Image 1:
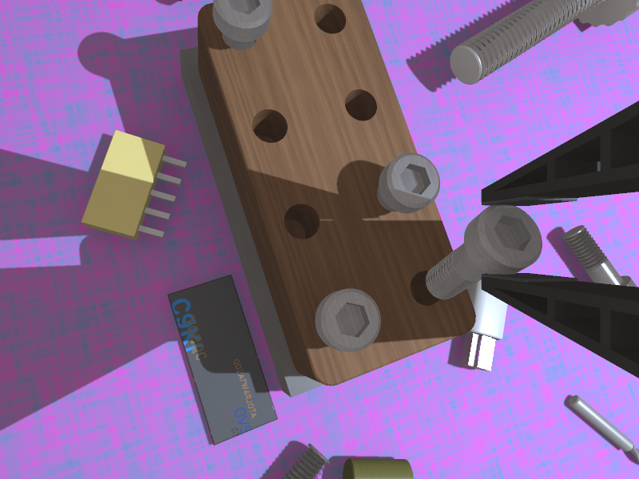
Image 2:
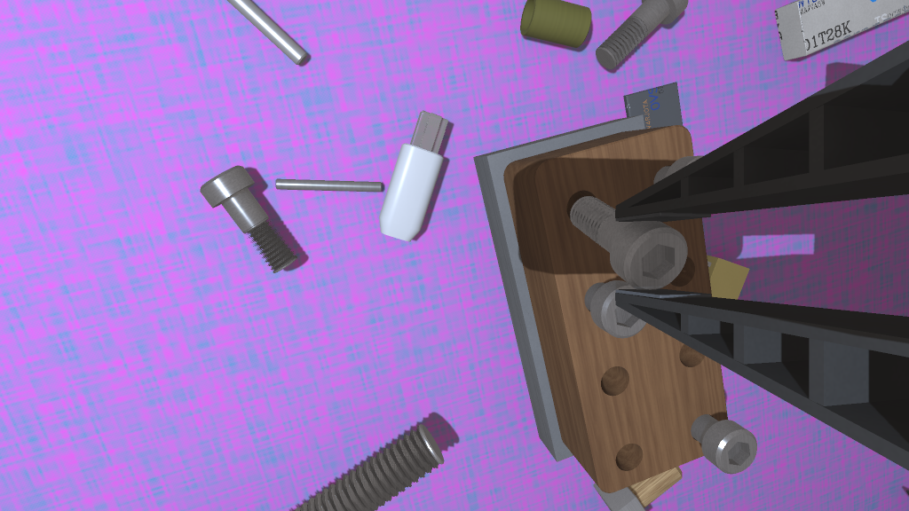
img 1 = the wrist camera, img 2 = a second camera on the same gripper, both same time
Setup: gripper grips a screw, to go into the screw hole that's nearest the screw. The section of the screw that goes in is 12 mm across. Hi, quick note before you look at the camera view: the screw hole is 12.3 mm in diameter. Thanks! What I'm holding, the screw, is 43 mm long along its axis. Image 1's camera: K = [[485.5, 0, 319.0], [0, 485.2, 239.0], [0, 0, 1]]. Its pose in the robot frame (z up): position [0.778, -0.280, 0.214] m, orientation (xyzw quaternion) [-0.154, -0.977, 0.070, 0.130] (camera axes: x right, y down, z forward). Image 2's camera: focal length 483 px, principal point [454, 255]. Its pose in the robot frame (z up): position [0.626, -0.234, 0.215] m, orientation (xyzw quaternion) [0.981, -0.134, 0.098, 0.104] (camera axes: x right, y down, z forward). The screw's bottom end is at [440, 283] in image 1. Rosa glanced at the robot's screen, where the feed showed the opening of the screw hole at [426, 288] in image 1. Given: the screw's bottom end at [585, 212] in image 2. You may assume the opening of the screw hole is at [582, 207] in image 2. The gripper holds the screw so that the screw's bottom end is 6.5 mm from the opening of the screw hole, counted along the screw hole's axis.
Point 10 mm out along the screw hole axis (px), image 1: [439, 285]
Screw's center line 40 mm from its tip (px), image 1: [507, 236]
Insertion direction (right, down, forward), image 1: [-0.23, 0.18, 0.96]
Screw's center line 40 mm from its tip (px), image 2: [652, 258]
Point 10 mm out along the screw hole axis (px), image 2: [596, 210]
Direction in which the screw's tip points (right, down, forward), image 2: [-0.21, -0.39, 0.90]
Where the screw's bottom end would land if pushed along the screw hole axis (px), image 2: [576, 210]
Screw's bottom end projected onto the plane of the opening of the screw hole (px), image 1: [432, 285]

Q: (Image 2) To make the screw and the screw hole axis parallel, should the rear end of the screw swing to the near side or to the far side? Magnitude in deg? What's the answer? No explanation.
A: Near side, 2 deg

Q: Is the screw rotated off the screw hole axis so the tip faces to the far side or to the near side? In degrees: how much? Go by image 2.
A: Near side, 2 deg

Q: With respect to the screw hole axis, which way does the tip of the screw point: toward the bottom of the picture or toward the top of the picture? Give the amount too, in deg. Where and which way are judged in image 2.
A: Up, 13 deg

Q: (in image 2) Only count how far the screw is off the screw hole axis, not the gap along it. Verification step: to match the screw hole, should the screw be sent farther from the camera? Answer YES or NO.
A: YES

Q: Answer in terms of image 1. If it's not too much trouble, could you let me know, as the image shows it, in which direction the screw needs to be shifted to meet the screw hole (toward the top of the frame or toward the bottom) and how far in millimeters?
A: Toward the bottom of the frame, 0.7 mm

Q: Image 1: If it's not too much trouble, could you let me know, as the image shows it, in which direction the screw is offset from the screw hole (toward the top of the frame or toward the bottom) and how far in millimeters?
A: Toward the top of the frame, 0.7 mm
